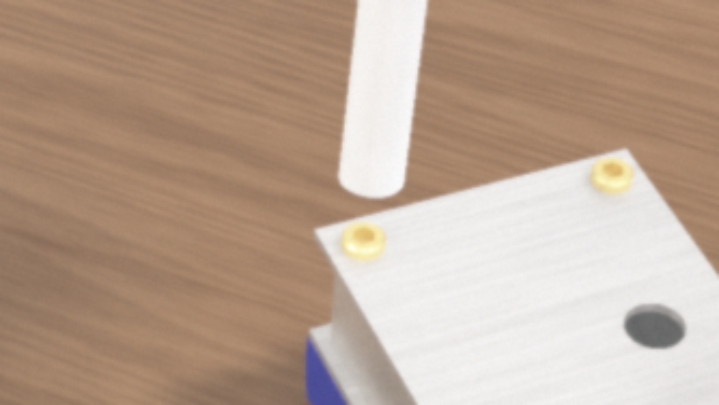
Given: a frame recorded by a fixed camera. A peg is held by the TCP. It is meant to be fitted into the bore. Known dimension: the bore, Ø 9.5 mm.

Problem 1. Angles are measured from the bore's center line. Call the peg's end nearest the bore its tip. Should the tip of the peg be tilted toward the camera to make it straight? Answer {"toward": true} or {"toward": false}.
{"toward": false}
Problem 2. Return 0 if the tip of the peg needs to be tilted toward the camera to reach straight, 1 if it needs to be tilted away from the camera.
1
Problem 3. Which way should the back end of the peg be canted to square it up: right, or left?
It should be canted left.
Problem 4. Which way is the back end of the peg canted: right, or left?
It's canted right.
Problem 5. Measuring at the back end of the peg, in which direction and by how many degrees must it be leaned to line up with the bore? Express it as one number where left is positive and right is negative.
+2°
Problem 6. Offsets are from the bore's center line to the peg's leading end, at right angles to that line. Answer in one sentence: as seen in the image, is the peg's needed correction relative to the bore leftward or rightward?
Its needed correction is rightward.
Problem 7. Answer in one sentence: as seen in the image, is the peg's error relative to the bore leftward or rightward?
Its error is leftward.
